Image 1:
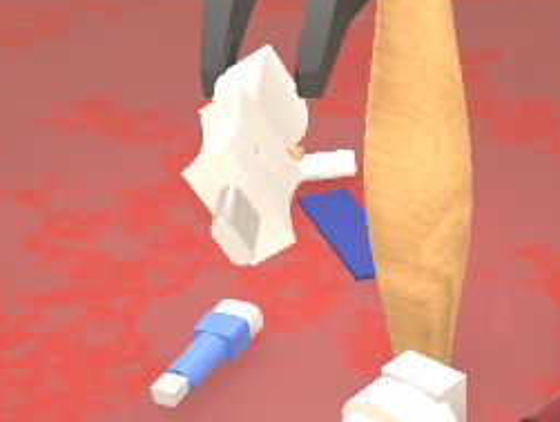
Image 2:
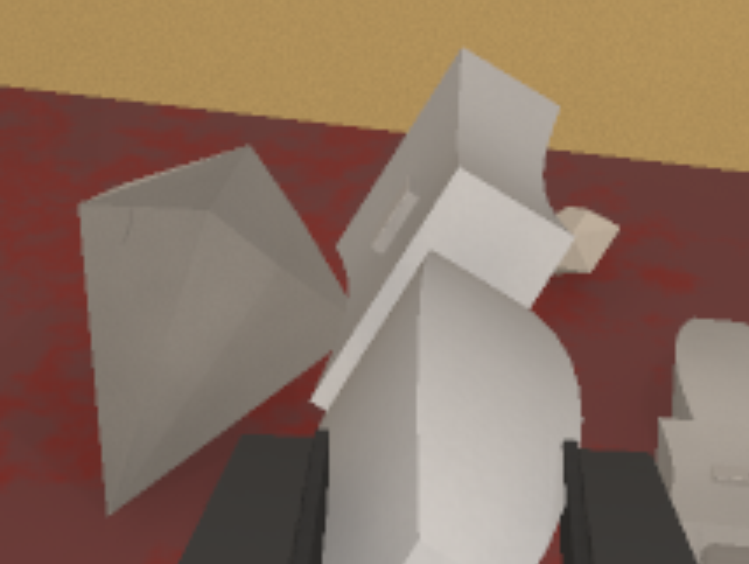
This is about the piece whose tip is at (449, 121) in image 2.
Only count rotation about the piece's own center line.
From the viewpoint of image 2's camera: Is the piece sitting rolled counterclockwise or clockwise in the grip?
Clockwise

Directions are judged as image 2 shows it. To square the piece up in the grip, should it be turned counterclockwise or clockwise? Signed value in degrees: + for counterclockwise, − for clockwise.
29.8
